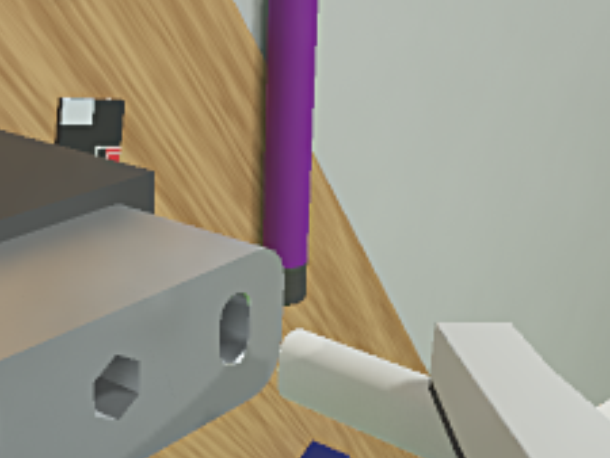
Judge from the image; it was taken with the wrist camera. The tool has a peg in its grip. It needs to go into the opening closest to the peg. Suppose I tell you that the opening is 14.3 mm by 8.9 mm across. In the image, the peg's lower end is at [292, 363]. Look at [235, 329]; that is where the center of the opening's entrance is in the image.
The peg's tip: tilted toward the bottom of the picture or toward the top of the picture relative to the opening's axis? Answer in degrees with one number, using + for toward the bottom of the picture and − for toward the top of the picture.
-1
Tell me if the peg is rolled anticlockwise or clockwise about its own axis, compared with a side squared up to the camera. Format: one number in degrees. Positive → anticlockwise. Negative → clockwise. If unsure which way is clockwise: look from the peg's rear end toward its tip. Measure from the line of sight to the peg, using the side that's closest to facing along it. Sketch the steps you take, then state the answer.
Across its tip, its midline runs from [291, 396] to [293, 329]
Square to the camera, that would run from [278, 397] to [306, 329]
So it's rolled about 31° anticlockwise
=> 31
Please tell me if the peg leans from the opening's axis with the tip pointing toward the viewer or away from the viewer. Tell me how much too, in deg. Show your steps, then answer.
Tip at [292, 363]
30 mm back along its center line: [427, 418]
If it were straight, that would be at [437, 417]
The difference has a component of 7.6 px toward the viewer
At about 2.4 px/mm, that's 7.6 / 2.4 = 3.2 mm
Its rear end leans asin(3.2 / 30) = 6° that way, so its tip points away from the viewer
=> away, 6 degrees
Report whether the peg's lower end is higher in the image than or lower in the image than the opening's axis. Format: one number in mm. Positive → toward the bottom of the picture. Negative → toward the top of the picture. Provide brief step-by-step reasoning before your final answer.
Tip at [292, 363], opening at [235, 329]
Gap along the axis ≈ 15.8 mm
Pushed straight in, it lands at [225, 339]
Its miss has a component of 12.5 px toward the bottom of the picture
Scale that way ≈ 5.26 px/mm
Offset = 12.5 / 5.26 = 2.4 mm
=> 2.4
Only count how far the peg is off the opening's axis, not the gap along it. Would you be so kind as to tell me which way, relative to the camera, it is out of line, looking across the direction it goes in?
Toward the camera
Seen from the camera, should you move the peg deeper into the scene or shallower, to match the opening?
Deeper
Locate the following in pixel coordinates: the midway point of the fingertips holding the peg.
[460, 426]
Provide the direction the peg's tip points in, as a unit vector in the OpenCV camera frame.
[-0.69, -0.34, 0.63]
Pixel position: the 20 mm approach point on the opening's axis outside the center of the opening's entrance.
[321, 360]
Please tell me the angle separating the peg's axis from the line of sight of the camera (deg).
53 degrees
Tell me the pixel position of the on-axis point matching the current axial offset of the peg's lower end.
[302, 353]
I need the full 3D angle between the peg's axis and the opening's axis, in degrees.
6 degrees
